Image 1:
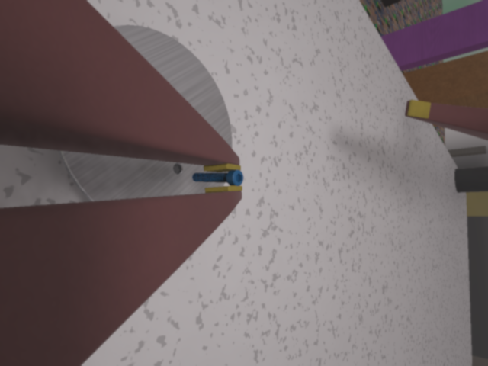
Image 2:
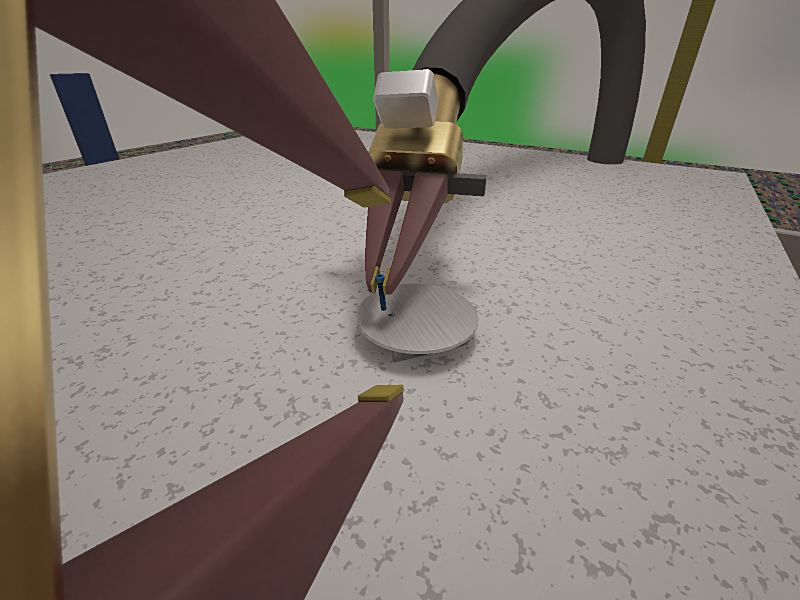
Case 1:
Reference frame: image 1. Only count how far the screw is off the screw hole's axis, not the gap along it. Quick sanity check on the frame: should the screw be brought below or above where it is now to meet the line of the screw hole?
Above
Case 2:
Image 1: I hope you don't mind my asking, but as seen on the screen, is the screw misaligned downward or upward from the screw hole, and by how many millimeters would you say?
Downward, 5 mm
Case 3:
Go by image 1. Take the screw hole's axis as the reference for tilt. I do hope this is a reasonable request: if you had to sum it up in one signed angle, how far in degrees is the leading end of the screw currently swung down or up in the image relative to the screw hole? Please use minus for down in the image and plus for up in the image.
+5°
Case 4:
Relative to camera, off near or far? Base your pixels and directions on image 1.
Far
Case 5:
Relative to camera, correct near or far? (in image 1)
Near
